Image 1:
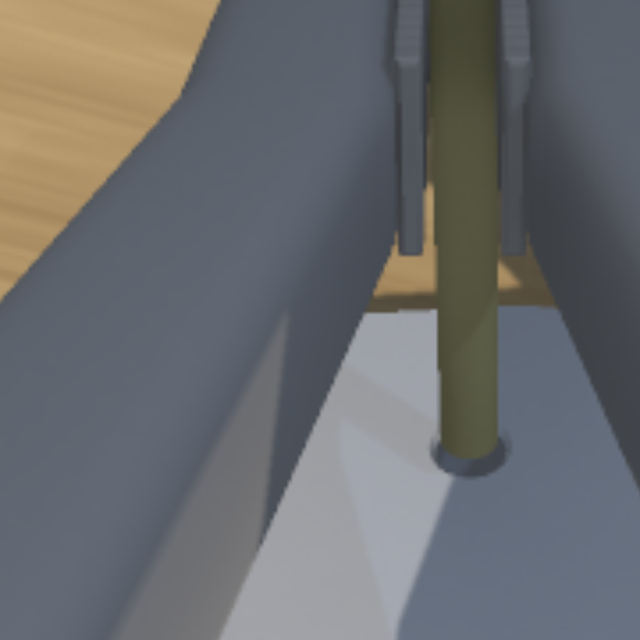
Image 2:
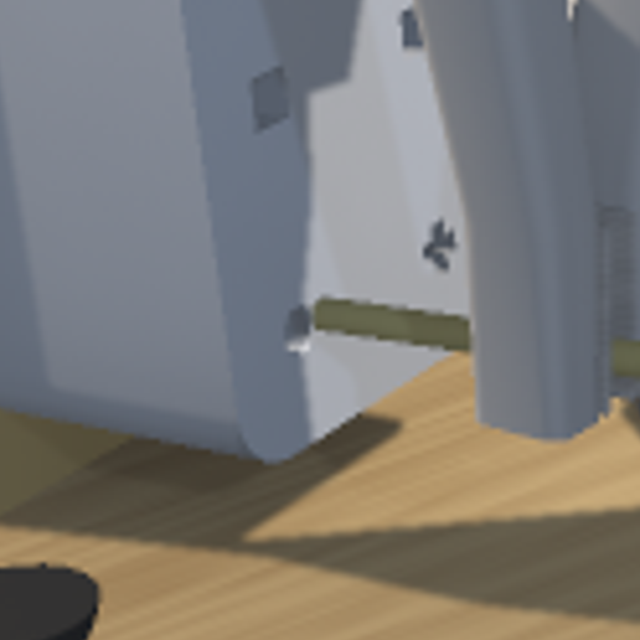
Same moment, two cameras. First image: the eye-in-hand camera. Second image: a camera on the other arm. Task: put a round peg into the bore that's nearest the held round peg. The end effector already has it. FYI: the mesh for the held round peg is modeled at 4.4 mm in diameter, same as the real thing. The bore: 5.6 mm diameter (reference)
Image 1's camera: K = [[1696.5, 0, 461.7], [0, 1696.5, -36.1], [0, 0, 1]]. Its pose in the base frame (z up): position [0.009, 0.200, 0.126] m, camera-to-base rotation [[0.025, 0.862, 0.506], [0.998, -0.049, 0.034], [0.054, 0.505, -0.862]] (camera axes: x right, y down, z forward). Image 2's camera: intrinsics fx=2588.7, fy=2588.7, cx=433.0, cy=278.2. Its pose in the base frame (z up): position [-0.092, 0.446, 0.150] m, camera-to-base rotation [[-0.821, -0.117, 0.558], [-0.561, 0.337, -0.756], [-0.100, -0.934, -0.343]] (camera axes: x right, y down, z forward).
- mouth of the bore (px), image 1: (470, 446)
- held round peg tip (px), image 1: (469, 437)
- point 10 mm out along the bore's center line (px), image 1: (467, 351)
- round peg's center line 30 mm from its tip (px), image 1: (464, 119)
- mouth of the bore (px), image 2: (299, 330)
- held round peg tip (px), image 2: (321, 313)
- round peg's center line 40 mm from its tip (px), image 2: (583, 351)
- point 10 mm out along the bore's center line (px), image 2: (361, 340)
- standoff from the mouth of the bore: 3.9 mm
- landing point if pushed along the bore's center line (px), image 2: (297, 309)
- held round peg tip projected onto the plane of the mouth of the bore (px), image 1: (470, 473)
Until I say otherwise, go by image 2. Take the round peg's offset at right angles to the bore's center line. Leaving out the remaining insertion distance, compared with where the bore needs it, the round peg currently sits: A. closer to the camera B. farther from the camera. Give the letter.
A
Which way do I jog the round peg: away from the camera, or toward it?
away
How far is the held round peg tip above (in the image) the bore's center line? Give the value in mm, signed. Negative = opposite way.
2.6
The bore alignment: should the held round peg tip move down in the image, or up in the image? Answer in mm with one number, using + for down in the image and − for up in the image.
2.6
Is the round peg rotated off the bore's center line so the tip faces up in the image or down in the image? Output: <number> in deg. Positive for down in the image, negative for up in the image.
0.4
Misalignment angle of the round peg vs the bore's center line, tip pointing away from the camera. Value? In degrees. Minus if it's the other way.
0.9
